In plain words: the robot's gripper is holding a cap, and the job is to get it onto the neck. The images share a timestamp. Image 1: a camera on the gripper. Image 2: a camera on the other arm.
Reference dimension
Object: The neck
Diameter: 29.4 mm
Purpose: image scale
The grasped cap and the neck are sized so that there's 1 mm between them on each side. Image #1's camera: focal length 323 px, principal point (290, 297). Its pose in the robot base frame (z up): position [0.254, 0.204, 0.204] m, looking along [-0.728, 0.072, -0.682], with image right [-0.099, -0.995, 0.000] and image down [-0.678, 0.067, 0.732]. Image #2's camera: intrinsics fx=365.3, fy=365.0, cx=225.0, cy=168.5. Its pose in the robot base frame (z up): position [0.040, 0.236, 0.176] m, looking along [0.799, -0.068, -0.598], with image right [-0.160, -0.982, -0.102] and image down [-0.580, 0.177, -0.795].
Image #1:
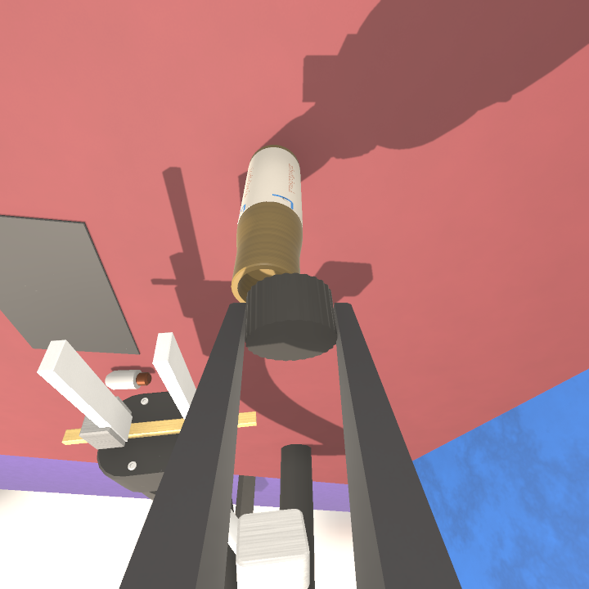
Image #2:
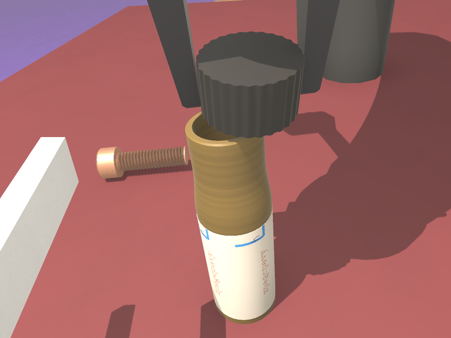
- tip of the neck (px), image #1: (265, 290)
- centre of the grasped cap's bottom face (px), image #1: (289, 298)
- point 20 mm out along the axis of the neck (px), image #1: (263, 327)
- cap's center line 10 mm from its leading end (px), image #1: (290, 320)
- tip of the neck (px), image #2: (224, 123)
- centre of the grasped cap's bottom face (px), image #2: (249, 106)
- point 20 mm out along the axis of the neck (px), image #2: (217, 71)
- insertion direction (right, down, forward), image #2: [0.10, 0.79, 0.60]
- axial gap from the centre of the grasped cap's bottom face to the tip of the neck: 5.4 mm
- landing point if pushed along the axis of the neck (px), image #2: (250, 119)
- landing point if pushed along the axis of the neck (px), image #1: (289, 289)
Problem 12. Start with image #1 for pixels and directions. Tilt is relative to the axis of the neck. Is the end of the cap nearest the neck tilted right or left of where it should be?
left
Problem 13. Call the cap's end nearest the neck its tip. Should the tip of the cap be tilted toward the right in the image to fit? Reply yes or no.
yes
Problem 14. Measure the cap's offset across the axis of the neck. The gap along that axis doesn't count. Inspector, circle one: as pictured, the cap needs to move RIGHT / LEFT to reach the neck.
Left
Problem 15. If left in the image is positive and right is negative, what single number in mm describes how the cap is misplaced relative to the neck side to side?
-9.8 mm
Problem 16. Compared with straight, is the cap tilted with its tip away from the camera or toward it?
It's tilted with its tip toward the camera.
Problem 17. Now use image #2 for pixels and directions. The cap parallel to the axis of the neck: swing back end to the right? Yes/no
no
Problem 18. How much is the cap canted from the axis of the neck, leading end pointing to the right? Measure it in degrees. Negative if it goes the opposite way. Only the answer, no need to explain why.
-3
